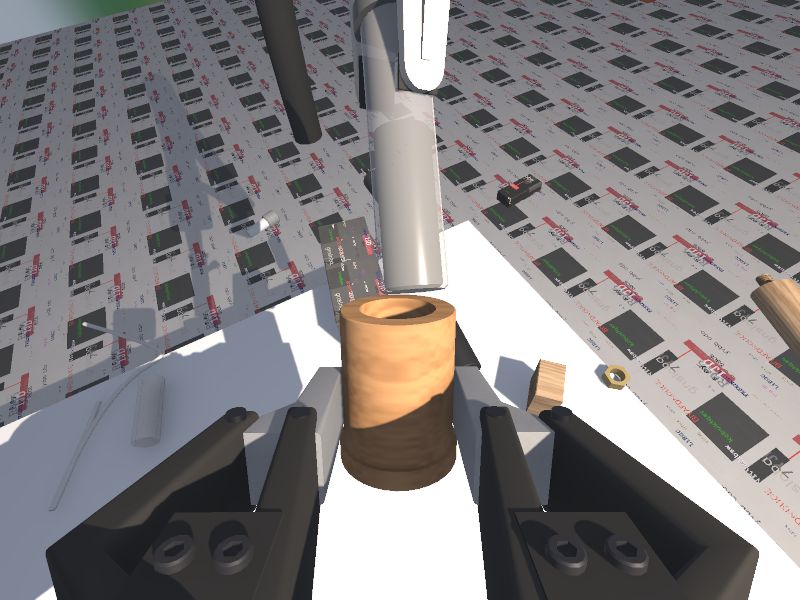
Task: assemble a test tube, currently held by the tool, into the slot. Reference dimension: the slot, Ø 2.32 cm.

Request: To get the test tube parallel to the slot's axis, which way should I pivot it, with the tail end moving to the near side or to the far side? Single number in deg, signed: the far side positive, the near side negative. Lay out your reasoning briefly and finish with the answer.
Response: If it were straight, the test tube would be seen about 77° from end-on
It's seen about 94° from end-on
Its tail end leans 94 - 77 = 17° to the far side, so its leading end points to the near side
Final answer: -17
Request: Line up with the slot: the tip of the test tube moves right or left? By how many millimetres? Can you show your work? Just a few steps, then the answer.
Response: Leading end at (414, 291), slot at (397, 307)
Gap along the axis ≈ 3.4 mm
Pushed straight in, it lands at (414, 301)
Its miss has a component of 16.6 px right
Scale that way ≈ 3.2 px/mm
Offset = 16.6 / 3.2 = 5.2 mm
Final answer: 5.2 mm left
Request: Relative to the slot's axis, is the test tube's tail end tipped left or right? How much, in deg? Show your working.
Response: Leading end at (414, 291)
50 mm back along its center line: (402, 139)
If it were straight, that would be at (414, 123)
The difference has a component of 12.4 px left
At about 3.24 px/mm, that's 12.4 / 3.24 = 3.8 mm
Its tail end leans asin(3.8 / 50) = 4° that way, so its leading end points right
Final answer: 4° left
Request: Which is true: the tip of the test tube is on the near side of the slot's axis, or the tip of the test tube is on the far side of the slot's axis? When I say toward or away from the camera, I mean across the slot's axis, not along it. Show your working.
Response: Leading end at (414, 291), slot at (397, 307)
Gap along the axis ≈ 3.4 mm
Pushed straight in, it lands at (414, 301)
Its miss has a component of 6.6 px to the far side
Scale that way ≈ 0.83 px/mm
Offset = 6.6 / 0.83 = 8.0 mm
Final answer: far side
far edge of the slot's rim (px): (398, 298)
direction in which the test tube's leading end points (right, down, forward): [0.08, 1.00, -0.06]
